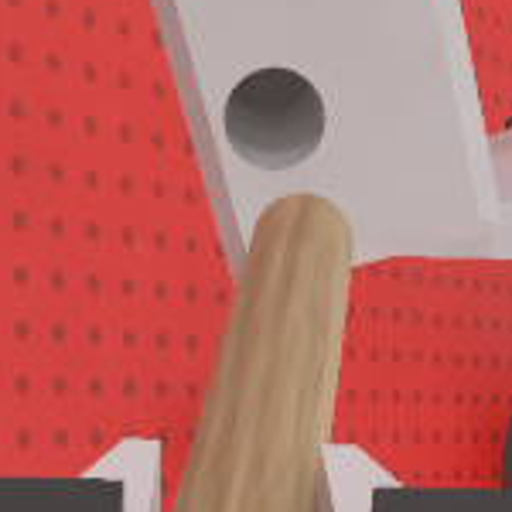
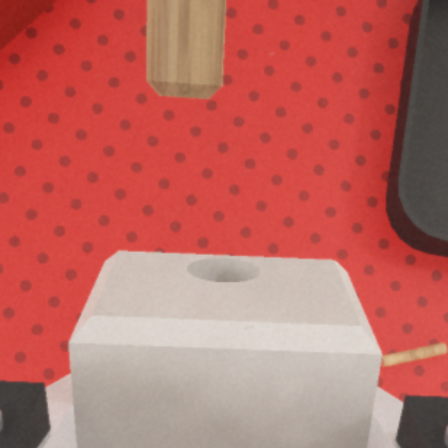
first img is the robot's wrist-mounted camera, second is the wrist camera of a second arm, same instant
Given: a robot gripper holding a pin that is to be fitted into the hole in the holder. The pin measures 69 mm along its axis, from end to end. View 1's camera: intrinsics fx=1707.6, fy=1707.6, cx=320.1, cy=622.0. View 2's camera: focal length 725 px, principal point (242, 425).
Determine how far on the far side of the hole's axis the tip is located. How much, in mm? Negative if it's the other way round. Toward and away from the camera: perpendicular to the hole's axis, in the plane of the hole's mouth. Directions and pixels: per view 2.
-0.5

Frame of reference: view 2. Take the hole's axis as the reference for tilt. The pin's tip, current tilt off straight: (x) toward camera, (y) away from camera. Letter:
x

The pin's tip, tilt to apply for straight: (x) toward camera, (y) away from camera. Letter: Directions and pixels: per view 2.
y

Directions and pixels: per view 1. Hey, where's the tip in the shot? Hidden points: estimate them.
(304, 237)

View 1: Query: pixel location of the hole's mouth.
(274, 119)

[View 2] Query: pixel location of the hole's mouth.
(223, 269)

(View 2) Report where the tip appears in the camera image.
(184, 97)

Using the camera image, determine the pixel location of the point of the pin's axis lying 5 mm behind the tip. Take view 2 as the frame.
(185, 50)

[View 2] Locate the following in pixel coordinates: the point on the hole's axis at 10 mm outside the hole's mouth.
(226, 194)

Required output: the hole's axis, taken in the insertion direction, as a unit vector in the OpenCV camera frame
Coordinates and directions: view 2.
[-0.05, 0.86, 0.51]

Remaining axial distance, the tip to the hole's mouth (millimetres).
21.4 mm

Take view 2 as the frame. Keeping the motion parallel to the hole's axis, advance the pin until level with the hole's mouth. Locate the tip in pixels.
(182, 269)

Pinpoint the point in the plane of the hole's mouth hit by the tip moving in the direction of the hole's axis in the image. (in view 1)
(294, 171)

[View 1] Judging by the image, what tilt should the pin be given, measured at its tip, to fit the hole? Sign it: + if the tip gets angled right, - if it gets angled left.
-6°

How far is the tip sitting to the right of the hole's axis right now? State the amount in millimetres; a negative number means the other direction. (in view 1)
2.0

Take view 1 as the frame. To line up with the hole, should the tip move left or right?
left
